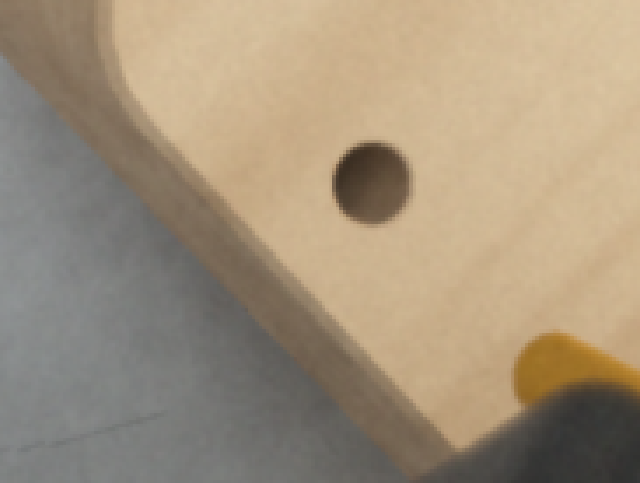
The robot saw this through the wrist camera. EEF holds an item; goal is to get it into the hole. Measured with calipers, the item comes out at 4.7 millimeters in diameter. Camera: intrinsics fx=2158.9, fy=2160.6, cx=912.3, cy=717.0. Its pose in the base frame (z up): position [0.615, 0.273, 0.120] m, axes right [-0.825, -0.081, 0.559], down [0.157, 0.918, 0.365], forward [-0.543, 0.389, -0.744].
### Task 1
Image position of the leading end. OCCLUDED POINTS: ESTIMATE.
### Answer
[552, 375]

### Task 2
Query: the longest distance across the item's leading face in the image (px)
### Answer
89 px

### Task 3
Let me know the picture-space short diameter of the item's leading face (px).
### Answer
78 px

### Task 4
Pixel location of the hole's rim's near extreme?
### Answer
[337, 166]

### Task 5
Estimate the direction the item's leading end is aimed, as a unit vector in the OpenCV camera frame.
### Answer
[-0.57, -0.36, 0.74]

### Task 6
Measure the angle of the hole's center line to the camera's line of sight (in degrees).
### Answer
23°

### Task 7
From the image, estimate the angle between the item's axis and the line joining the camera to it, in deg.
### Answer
30°

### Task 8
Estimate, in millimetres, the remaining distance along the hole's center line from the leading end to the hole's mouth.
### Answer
26.1 mm

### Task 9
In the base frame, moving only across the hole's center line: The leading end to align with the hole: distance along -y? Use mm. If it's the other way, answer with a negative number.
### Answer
5.1

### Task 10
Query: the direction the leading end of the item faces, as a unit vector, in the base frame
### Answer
[0.01, 0.00, -1.00]

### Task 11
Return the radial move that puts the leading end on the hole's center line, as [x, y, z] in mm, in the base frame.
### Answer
[-0.4, -5.1, 0.0]

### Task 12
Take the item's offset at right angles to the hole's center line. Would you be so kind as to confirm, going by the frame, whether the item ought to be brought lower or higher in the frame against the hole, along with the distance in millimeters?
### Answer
Higher, 4.7 mm

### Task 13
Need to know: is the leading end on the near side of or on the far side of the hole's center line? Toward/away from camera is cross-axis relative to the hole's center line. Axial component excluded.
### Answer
Far side

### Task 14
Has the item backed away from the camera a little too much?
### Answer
Yes

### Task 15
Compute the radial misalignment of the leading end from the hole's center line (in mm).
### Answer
5.2 mm
